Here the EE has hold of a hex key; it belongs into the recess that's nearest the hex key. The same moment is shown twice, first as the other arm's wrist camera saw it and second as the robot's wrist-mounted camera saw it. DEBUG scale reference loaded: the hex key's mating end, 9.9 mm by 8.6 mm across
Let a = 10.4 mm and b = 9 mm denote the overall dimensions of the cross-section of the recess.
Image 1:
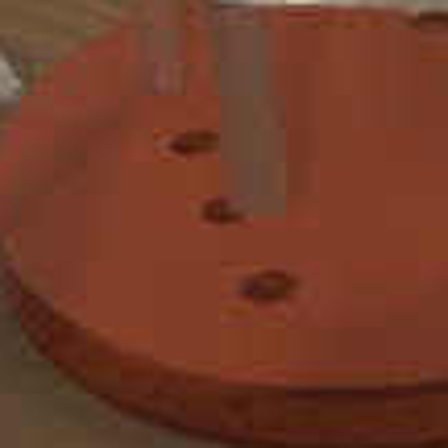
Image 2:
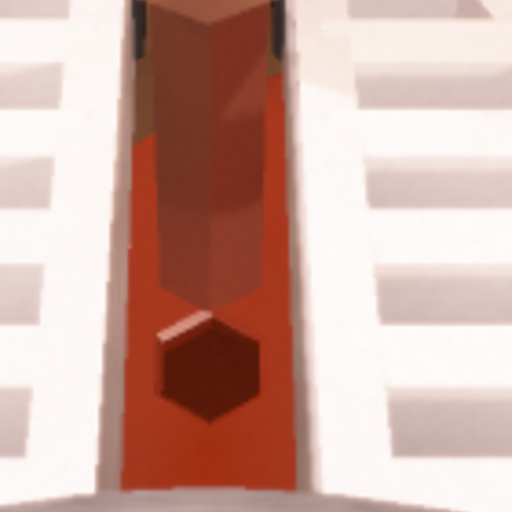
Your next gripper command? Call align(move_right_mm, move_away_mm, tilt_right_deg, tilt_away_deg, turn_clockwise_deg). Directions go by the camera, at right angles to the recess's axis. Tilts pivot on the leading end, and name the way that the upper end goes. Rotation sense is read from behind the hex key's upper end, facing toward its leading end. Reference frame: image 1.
align(-0.1, 0.1, 0, 0, 0)
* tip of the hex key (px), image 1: (259, 204)
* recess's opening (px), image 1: (267, 283)
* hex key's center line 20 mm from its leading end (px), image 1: (246, 97)
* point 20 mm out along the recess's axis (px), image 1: (256, 182)
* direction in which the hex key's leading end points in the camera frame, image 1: [0.07, 0.86, 0.50]
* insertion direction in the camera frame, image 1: [0.07, 0.86, 0.50]
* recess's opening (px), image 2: (211, 363)
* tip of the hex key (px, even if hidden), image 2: (210, 265)
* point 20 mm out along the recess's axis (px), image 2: (211, 236)
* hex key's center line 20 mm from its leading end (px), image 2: (210, 120)
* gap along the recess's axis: 15.7 mm
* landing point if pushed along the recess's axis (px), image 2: (210, 364)
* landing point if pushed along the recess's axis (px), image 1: (268, 283)
